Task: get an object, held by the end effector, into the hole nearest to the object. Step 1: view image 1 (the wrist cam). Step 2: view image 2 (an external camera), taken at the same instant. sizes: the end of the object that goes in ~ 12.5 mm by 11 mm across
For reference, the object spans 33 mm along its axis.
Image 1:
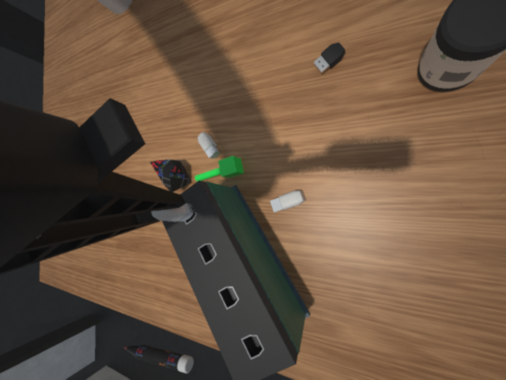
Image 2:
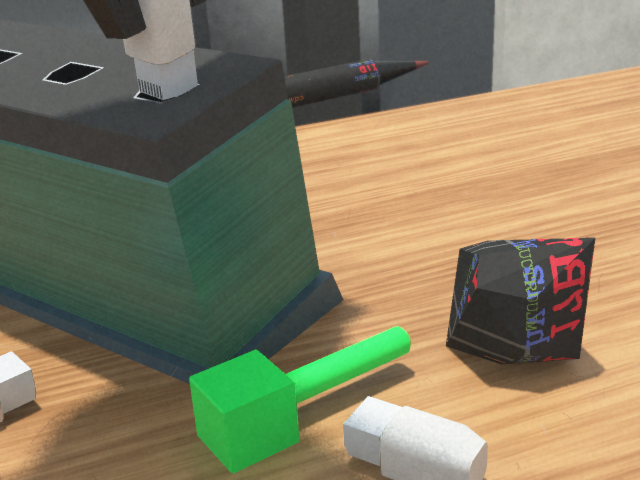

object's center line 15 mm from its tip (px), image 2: [158, 34]
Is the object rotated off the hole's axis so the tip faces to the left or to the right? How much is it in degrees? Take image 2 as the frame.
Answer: 5° left
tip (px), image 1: [187, 211]
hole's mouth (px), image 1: [188, 213]
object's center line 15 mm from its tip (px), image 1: [174, 210]
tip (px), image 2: [166, 88]
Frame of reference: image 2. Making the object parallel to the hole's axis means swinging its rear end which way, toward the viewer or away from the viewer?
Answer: away
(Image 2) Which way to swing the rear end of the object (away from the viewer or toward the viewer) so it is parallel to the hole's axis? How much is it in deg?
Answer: 4° away
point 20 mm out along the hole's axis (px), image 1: [172, 213]
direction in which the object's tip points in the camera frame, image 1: [0.38, 0.18, 0.91]
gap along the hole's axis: 0.09 cm
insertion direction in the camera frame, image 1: [0.31, 0.09, 0.94]
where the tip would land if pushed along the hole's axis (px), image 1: [187, 211]
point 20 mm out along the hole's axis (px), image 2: [145, 17]
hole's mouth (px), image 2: [163, 90]
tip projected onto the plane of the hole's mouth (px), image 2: [167, 91]
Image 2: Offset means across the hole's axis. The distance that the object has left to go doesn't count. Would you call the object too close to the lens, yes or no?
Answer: Yes
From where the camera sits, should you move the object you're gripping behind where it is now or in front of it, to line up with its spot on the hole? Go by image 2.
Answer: Behind
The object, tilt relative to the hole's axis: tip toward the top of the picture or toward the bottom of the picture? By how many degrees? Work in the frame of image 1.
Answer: 5° down
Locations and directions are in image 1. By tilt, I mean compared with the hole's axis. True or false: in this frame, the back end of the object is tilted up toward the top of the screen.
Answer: True
